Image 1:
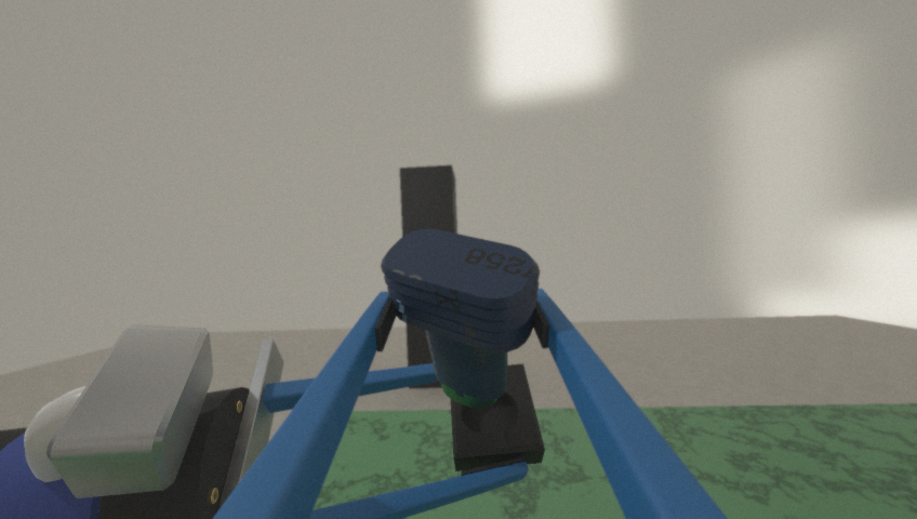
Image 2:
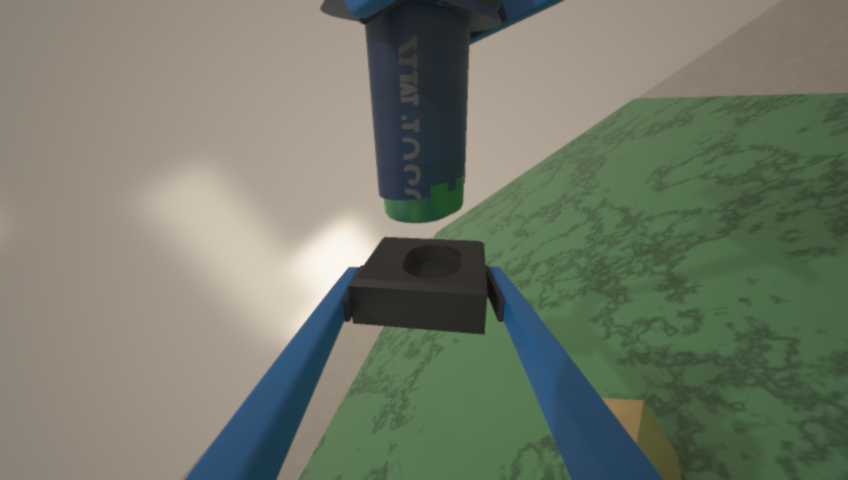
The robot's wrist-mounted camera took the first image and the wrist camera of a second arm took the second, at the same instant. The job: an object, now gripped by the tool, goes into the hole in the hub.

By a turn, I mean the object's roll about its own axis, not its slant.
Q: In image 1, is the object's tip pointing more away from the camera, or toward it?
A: away
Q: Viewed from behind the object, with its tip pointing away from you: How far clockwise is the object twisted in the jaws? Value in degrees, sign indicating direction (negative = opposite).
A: 26.7
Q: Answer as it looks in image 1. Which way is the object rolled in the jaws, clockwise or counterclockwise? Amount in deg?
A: 26.7° clockwise
